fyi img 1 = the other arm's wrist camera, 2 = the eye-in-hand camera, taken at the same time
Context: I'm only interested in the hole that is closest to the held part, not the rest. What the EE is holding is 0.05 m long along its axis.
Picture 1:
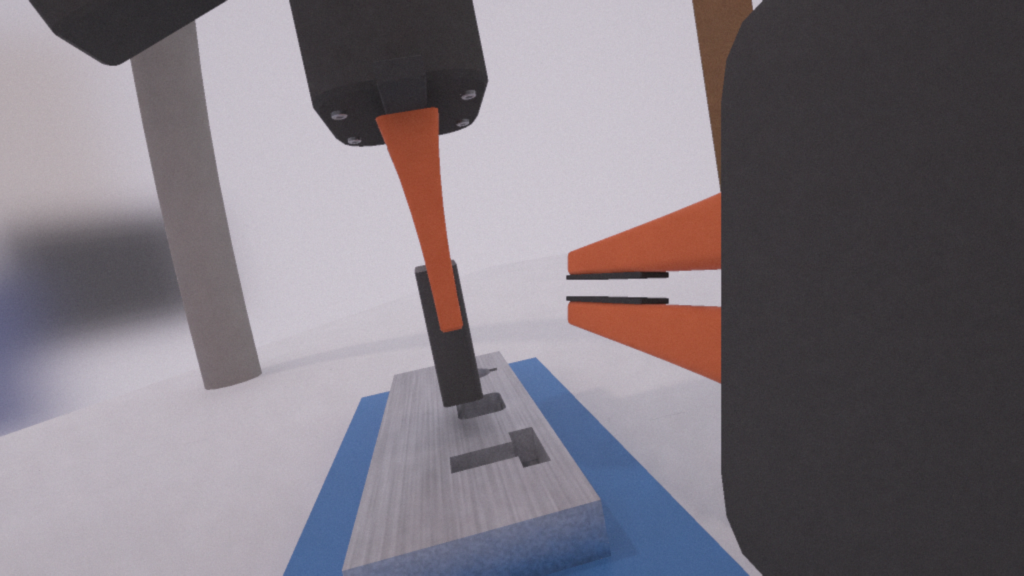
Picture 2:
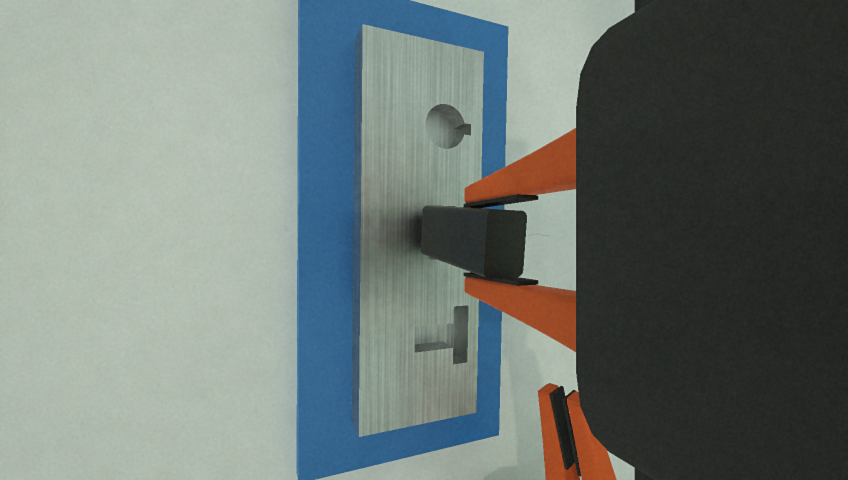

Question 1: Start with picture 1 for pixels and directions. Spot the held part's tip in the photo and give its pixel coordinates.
(461, 393)
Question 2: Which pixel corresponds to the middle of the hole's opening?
(480, 405)
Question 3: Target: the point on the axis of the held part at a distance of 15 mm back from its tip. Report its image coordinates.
(453, 356)
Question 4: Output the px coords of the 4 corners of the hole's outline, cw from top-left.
(455, 401), (498, 391), (507, 409), (458, 421)
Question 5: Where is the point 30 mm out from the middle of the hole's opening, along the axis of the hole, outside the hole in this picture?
(464, 329)
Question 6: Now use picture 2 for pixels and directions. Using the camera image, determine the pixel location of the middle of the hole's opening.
(443, 232)
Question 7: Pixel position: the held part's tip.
(437, 230)
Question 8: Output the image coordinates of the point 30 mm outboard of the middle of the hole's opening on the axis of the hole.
(478, 234)
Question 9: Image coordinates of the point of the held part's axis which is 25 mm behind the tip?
(466, 236)
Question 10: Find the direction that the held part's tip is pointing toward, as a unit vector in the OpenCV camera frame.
[-0.39, -0.11, 0.91]
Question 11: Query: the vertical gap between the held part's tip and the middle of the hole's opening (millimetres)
5.8
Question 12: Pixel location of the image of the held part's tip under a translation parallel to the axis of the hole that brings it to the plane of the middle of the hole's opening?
(432, 230)
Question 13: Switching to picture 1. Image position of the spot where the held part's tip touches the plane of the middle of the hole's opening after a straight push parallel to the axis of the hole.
(464, 407)
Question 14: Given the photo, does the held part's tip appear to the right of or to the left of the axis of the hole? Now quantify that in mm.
5.9 mm left
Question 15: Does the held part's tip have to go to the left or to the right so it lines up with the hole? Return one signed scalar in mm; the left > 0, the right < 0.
-5.9
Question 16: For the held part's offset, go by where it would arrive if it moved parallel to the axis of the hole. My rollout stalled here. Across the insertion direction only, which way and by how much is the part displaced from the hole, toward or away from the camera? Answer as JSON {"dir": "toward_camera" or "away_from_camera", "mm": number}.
{"dir": "away_from_camera", "mm": 0.9}
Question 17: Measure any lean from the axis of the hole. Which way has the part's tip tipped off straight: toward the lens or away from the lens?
Away from the lens, by 4.0°.
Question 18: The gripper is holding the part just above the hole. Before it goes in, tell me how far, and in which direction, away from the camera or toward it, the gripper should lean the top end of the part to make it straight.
4.0 degrees, away from the camera
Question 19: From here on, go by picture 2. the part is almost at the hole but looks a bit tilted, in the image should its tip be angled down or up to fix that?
its tip should be angled down.
